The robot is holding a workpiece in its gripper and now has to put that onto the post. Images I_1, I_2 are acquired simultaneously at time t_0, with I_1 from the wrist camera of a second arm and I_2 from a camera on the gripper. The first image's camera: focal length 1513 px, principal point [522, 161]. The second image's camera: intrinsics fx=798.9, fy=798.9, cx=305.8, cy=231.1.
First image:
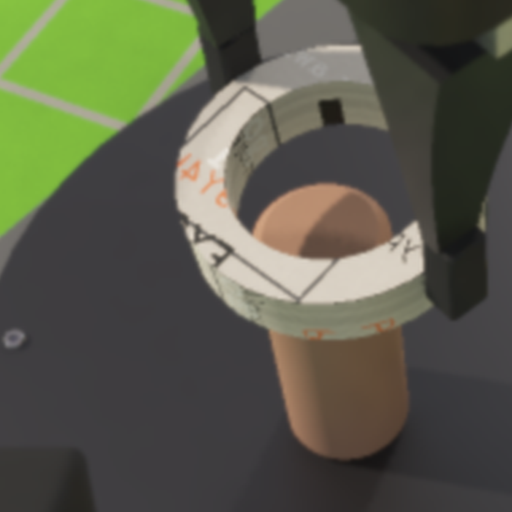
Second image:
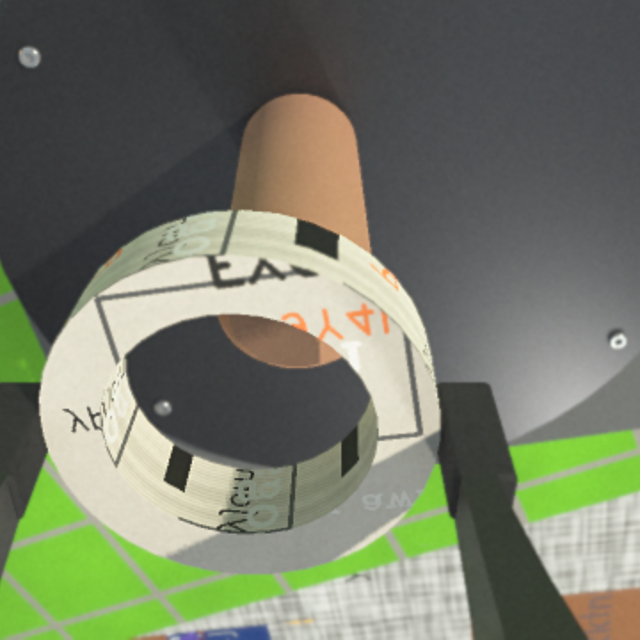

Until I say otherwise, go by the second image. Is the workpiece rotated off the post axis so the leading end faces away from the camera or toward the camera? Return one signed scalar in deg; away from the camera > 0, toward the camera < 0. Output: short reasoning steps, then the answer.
If it were straight, the workpiece would be seen about 41° from end-on
It's seen about 37° from end-on
Its rear end leans 41 - 37 = 4° toward the camera, so its leading end points away from the camera
Answer: 4
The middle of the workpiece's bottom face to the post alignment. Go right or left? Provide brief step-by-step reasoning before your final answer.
Leading end at [249, 373], post at [296, 313]
Gap along the axis ≈ 12.1 mm
Pushed straight on, it lands at [254, 318]
Its miss has a component of 41.5 px left
Scale that way ≈ 6.89 px/mm
Offset = 41.5 / 6.89 = 6.0 mm
Answer: Right
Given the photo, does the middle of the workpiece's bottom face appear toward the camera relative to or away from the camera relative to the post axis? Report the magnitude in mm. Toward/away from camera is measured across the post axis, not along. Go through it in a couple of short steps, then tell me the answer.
The second image: leading end at [249, 373], post at [296, 313]
The first image: leading end at [340, 208], post at [320, 232]
Let g be the gap along the axis, d the offset away from the second image's camera, and s the offset to the right in the second image
s ≈ -6.0 mm
In the second image it looks 7.9 mm out along the axis: 0.59 g + 0.81 d + 0.04 s = 7.9
In the first image it looks 3.8 mm across the axis (right is positive): 0.89 d - 0.45 s = 3.8
Solving: g = 12.1 mm, d = 1.2 mm
Answer: Away, 1.2 mm
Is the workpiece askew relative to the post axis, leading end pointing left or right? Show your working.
Leading end at [249, 373]
10 mm back along its center line: [240, 422]
If it were straight, that would be at [244, 427]
The difference has a component of 3.9 px left
At about 8.25 px/mm, that's 3.9 / 8.25 = 0.5 mm
Its rear end leans asin(0.5 / 10) = 3° that way, so its leading end points right
Answer: Right
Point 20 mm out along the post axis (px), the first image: [308, 157]
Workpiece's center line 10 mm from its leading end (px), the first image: [333, 173]
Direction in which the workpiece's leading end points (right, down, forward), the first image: [0.02, 0.56, 0.83]
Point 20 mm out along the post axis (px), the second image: [294, 410]
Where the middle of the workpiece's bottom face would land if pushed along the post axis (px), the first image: [347, 251]
